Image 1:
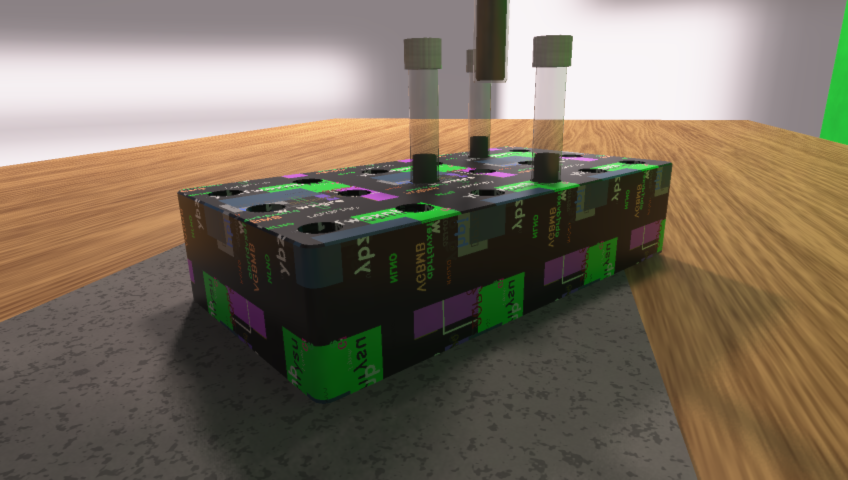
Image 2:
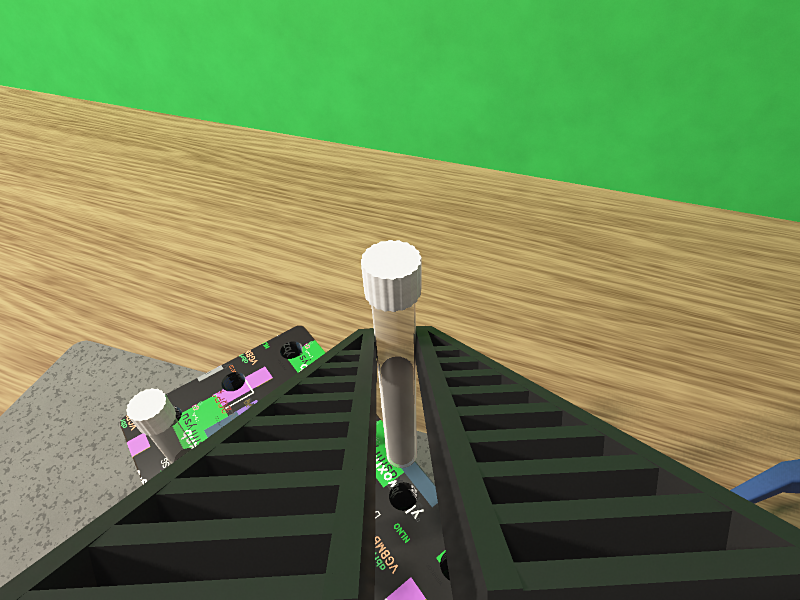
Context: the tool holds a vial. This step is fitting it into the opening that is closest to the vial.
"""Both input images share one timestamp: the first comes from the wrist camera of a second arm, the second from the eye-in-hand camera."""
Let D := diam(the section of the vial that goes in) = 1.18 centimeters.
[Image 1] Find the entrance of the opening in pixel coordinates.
(487, 192)
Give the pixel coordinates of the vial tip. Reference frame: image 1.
(490, 82)
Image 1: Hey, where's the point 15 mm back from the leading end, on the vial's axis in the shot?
(491, 36)
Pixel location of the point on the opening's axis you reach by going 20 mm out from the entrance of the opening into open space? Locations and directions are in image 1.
(488, 137)
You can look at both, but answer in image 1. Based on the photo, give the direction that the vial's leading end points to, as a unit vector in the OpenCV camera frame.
[0.01, 0.96, 0.29]
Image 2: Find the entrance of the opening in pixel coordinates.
(403, 496)
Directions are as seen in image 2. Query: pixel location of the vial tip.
(401, 454)
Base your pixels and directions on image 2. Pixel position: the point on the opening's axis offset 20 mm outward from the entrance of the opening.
(402, 476)
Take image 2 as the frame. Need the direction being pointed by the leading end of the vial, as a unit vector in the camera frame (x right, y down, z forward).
[0.03, 0.70, 0.71]
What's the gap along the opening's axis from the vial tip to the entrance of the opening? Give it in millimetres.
39 mm
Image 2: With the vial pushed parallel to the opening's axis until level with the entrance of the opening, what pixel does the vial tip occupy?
(404, 496)
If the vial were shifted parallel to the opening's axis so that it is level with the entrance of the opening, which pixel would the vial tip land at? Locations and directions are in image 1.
(487, 192)
